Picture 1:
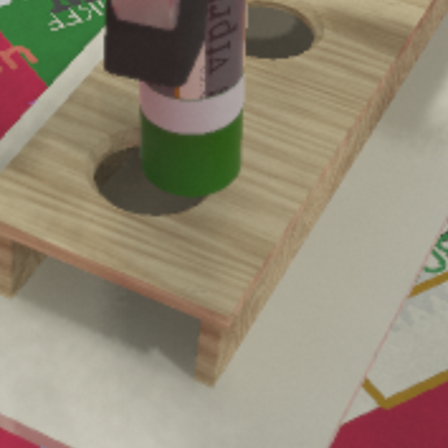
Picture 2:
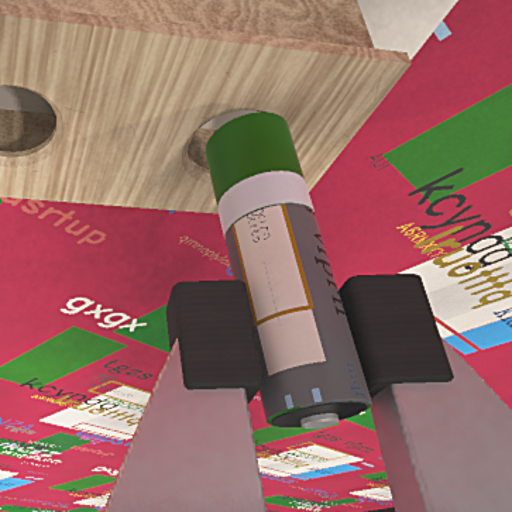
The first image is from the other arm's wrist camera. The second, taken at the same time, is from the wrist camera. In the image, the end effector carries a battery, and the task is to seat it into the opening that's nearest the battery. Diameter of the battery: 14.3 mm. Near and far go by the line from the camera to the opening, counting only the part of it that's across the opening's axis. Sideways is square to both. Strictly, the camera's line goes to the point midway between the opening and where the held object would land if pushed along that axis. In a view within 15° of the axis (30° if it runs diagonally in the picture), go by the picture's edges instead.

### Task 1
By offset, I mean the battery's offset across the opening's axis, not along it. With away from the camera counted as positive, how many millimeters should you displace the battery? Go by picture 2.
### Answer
5 mm

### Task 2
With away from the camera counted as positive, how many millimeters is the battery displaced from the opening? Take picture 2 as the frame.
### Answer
-5 mm

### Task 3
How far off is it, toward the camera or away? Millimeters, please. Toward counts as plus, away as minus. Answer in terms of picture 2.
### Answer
+5 mm

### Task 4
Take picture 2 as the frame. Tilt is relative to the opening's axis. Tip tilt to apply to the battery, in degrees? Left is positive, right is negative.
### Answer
-2°

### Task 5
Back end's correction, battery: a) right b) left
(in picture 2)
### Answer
b

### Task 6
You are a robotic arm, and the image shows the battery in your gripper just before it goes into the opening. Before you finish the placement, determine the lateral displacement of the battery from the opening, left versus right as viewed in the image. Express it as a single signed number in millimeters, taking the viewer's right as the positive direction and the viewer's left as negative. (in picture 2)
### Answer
+2 mm

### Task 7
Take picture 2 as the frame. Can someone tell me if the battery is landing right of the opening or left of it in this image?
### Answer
It's landing right of it.

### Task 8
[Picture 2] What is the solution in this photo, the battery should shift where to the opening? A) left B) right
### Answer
A

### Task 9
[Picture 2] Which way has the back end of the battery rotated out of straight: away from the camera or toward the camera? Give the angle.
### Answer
Away from the camera, 5°

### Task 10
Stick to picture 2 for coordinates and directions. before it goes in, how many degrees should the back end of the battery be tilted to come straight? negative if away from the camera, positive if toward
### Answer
+5°

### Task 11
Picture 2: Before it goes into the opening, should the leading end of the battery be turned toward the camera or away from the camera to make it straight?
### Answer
away
